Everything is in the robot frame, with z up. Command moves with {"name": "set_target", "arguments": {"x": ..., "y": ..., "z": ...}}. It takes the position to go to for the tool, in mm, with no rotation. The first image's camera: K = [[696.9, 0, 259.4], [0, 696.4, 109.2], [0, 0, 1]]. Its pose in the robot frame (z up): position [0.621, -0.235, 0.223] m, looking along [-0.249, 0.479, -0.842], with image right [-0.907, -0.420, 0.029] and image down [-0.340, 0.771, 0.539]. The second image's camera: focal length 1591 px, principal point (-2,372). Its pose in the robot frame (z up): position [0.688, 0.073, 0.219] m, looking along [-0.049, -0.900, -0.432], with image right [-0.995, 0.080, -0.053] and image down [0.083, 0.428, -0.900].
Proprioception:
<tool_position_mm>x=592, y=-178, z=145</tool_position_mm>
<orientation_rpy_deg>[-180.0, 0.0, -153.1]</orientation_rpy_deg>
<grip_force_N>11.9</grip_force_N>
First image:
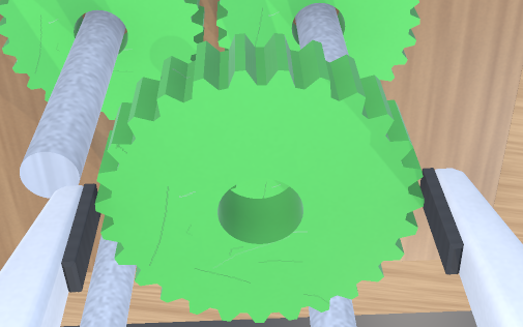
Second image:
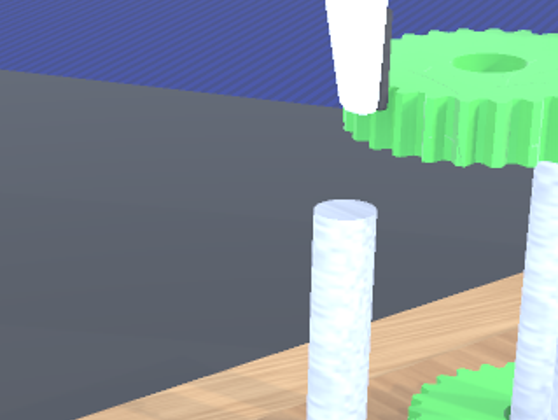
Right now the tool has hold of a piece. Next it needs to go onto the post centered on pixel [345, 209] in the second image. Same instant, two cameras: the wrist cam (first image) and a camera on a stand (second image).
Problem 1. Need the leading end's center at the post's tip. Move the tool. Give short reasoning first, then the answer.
Now at x=592, y=-178, z=145
Move by x=29, y=19, z=-6
x: 592 + 29 = 621
y: -178 + 19 = -159
z: 145 - 6 = 139
Answer: {"name": "set_target", "arguments": {"x": 621, "y": -159, "z": 139}}

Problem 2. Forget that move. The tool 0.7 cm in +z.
{"name": "set_target", "arguments": {"x": 592, "y": -178, "z": 152}}

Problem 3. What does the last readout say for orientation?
[-180.0, 0.0, -153.1]
